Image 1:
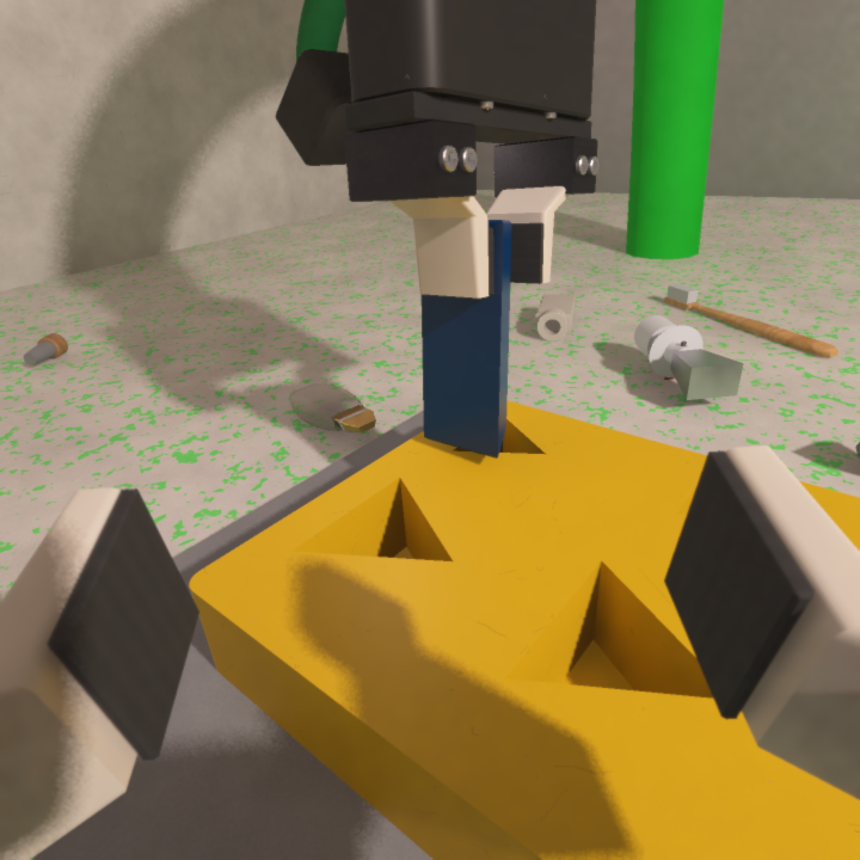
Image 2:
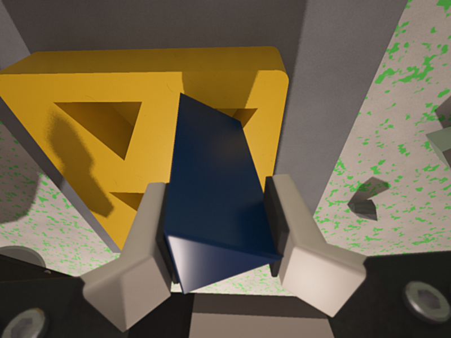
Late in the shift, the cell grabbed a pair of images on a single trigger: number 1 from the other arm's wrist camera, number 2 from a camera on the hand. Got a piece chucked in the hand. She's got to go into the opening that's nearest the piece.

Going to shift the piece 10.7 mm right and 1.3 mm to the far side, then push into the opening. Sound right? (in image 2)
Not yet. Swing the piece's rear end 8 degrees left and 6 degrees to the far side, pivoting on its leading end. Roll it 32 degrees counterclockwise, as seen from its rear end. Then make that move, and push it straight in.
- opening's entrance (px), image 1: (500, 439)
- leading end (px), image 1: (475, 441)
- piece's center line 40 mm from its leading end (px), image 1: (477, 327)
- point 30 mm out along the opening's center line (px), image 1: (500, 361)
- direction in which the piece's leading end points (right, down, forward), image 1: [0.01, 0.95, 0.32]
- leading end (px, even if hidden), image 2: (203, 122)
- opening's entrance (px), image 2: (224, 124)
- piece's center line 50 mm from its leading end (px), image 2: (207, 197)
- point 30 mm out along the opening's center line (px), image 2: (220, 166)
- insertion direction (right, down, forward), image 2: [0.06, -0.70, 0.71]
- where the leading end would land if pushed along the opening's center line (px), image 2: (203, 119)
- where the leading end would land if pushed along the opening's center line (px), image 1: (475, 448)
